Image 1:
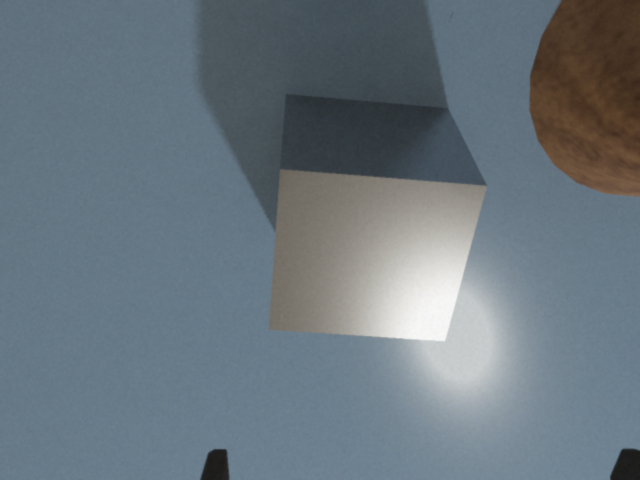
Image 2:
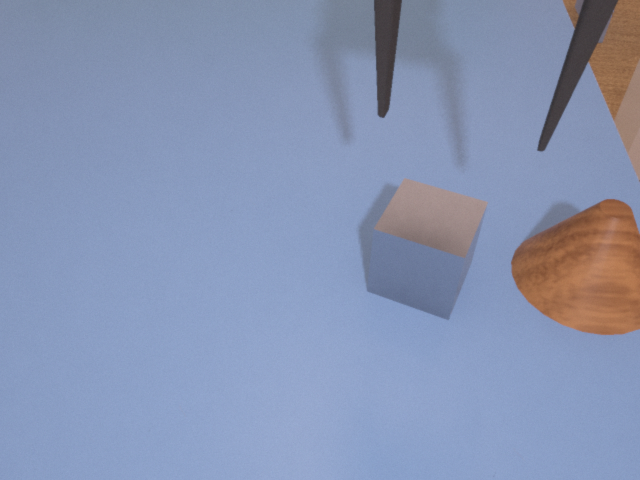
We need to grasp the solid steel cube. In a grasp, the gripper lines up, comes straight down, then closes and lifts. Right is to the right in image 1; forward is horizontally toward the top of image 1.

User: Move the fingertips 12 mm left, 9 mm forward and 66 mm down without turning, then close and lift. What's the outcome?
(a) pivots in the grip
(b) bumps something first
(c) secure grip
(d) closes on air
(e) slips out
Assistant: c
